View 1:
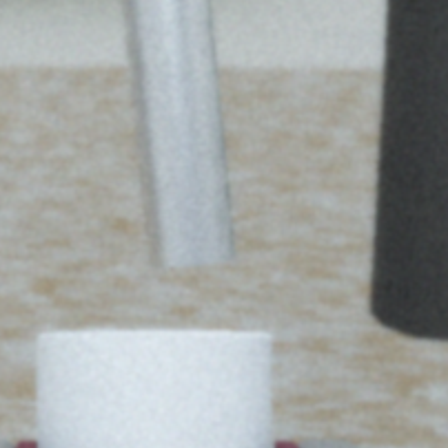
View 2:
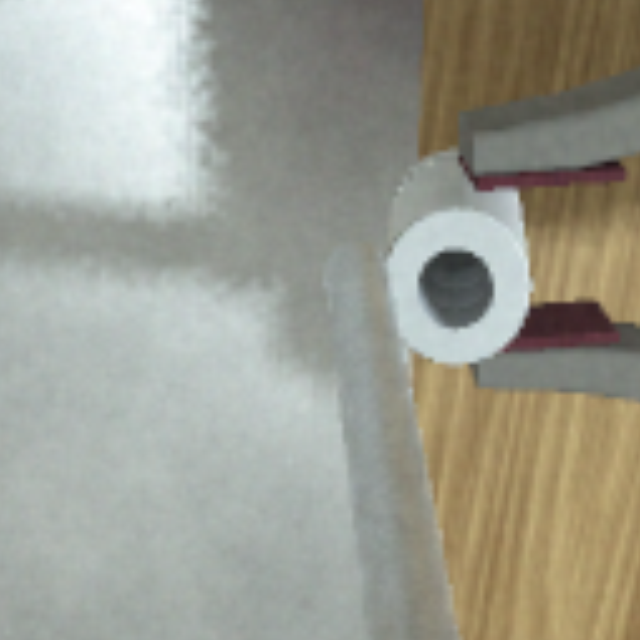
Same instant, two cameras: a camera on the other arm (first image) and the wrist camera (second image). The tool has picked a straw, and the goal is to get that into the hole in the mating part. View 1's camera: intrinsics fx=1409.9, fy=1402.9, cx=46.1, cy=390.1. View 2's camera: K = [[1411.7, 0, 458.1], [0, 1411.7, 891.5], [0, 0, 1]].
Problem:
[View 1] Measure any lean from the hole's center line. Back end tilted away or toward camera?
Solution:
toward

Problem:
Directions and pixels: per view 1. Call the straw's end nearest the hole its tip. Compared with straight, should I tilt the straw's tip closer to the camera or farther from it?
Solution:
Closer to the camera.
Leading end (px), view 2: (357, 273)
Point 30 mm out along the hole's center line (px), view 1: (153, 17)
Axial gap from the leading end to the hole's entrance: 0.8 cm
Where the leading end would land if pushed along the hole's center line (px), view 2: (360, 257)

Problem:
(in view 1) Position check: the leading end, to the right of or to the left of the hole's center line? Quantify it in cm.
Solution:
Right, 0.4 cm

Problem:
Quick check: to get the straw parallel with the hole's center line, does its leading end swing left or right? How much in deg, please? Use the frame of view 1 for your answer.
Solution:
Left, 6.0 deg
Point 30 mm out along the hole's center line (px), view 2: (455, 359)
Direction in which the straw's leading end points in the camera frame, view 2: [-0.11, -0.71, 0.70]
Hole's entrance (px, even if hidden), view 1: (153, 334)
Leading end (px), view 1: (193, 263)
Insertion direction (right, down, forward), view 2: [0.00, -0.63, 0.77]
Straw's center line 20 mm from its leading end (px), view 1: (172, 69)
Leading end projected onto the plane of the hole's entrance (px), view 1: (192, 337)
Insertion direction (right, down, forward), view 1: [0.00, 1.00, 0.01]

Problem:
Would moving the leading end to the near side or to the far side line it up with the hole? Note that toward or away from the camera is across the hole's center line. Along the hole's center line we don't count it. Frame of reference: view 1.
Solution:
Near side

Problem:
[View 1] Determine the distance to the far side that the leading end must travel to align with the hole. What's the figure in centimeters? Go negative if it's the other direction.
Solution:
-1.4
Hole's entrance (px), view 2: (455, 289)
